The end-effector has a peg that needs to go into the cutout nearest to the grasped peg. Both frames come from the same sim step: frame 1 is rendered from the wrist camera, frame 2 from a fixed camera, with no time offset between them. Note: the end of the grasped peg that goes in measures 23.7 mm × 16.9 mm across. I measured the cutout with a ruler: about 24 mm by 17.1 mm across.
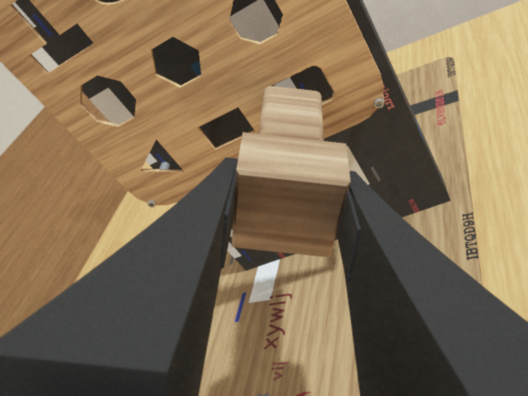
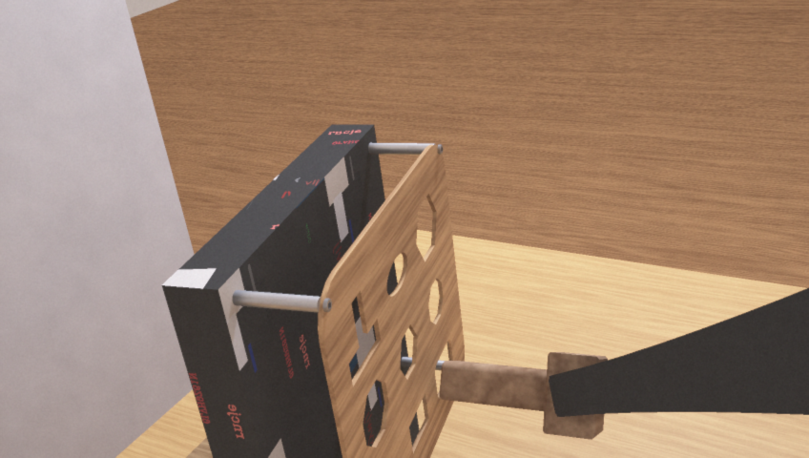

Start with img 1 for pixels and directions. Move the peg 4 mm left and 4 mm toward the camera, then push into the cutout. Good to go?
No. That move goes the wrong way. Turn the peg 36 degrees counterclockwise, as seen from its rear end. Shift the peg 4 mm right and 4 mm toward the camera. Then push it straight in.
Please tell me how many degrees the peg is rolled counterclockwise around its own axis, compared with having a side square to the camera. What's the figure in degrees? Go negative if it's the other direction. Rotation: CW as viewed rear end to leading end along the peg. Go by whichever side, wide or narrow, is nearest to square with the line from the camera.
-5
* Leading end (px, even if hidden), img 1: (290, 105)
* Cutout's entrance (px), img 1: (301, 93)
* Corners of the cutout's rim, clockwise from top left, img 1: (266, 89), (317, 63), (336, 97), (285, 120)
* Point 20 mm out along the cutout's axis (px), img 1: (300, 119)
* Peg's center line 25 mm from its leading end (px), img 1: (289, 139)
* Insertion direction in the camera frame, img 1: [0.06, -0.65, 0.76]
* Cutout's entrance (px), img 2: (444, 368)
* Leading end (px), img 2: (447, 379)
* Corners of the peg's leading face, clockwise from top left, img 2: (441, 362), (455, 362), (452, 395), (439, 397)
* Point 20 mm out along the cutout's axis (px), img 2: (487, 372)
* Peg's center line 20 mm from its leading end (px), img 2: (490, 384)
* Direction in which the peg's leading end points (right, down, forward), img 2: [-0.94, -0.04, 0.34]
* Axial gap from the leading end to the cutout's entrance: 3 mm
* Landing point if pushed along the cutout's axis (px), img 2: (441, 378)
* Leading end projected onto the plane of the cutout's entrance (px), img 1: (291, 101)
